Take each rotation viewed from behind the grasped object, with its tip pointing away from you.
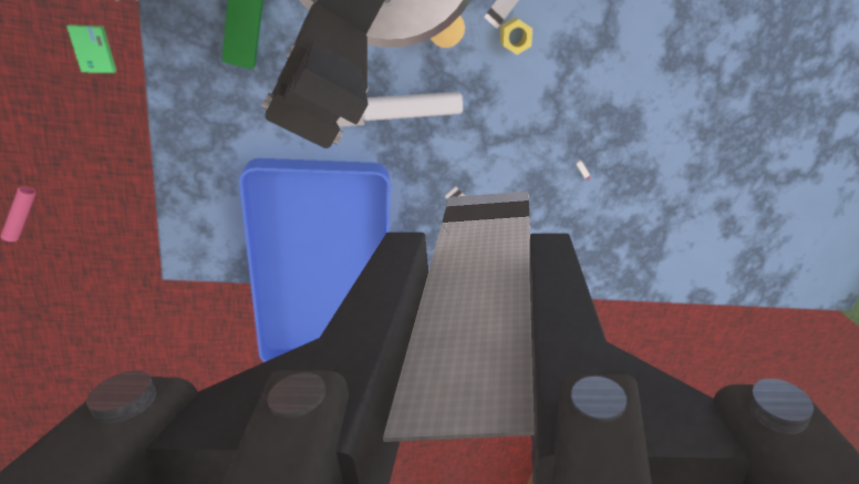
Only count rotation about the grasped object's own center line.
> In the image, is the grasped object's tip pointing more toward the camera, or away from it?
away
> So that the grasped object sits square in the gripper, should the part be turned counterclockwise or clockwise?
clockwise
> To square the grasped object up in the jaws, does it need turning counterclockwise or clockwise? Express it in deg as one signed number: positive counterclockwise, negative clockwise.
-5
